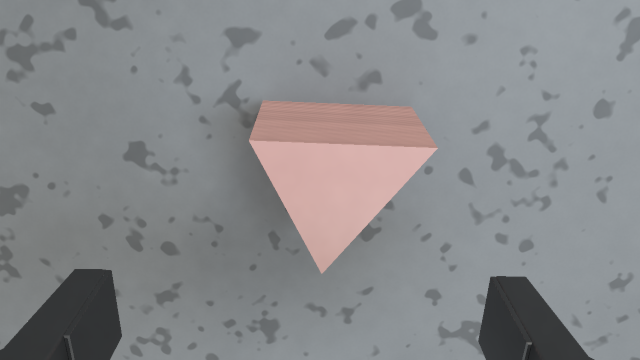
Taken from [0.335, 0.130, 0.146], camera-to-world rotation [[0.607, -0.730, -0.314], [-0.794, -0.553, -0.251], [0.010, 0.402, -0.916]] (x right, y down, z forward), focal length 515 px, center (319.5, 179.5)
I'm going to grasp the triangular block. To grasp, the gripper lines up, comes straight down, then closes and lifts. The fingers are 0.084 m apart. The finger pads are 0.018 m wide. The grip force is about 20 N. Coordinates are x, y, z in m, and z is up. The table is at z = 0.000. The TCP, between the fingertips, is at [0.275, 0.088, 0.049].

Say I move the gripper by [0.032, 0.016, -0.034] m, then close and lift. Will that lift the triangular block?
Yes
